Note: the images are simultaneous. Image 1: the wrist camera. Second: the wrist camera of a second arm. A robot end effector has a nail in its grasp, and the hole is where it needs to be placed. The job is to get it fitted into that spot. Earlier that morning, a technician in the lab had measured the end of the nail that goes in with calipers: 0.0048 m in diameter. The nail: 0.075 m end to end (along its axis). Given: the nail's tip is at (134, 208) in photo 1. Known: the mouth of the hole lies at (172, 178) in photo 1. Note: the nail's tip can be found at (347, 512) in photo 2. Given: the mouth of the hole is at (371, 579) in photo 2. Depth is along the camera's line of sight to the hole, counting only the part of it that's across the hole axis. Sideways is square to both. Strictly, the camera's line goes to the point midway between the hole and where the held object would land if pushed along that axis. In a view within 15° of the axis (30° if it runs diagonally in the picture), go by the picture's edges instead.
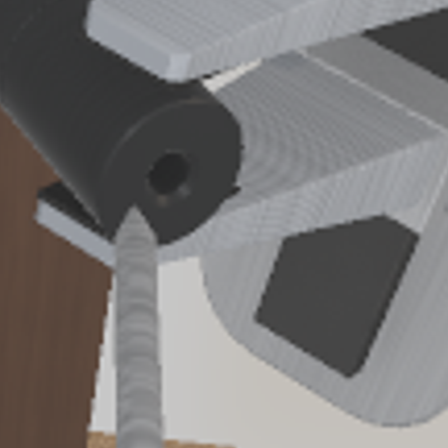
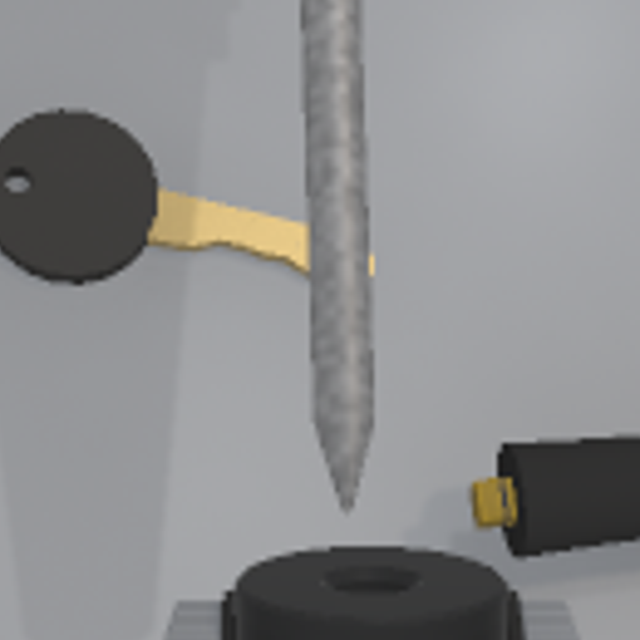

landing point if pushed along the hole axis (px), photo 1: (120, 192)
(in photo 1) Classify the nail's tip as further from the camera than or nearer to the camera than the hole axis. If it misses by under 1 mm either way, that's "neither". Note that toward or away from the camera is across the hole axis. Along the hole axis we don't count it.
nearer
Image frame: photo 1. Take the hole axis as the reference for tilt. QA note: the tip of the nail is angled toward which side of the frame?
Right
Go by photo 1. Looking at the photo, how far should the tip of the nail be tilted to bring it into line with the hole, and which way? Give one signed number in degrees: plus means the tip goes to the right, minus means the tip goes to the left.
-19°
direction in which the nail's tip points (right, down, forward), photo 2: [0.03, 0.99, -0.15]
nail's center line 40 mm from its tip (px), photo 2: (331, 26)
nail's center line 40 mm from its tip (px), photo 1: (139, 415)
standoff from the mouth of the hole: 3 mm
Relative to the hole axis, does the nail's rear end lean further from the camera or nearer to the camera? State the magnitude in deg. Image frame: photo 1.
nearer, 21 deg
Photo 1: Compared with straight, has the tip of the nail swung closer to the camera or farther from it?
farther
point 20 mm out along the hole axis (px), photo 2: (374, 307)
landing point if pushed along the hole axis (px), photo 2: (346, 555)
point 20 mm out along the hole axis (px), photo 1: (256, 271)
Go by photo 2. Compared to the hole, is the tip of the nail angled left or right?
Right.
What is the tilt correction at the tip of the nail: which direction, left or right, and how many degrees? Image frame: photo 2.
Left, 2°
